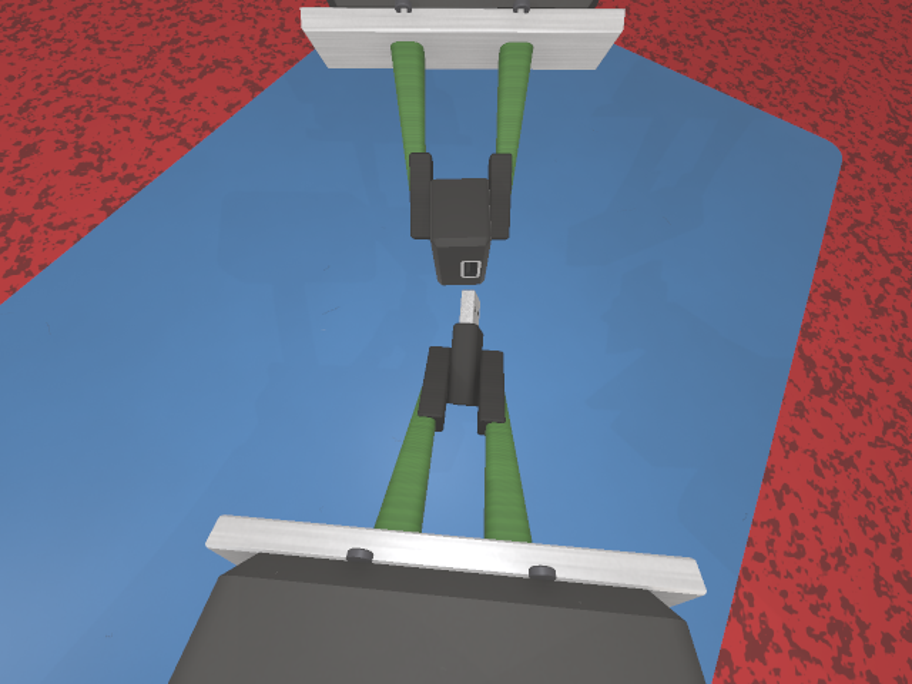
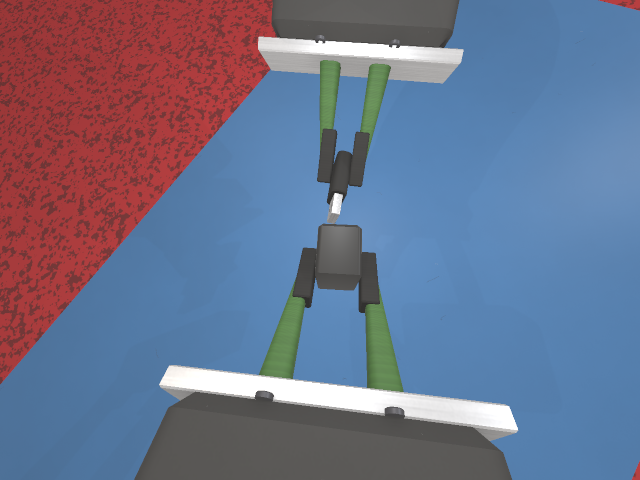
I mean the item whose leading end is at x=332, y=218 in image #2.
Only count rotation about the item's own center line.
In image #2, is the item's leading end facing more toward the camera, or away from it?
Toward
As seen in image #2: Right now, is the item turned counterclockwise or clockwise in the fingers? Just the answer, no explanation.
Clockwise
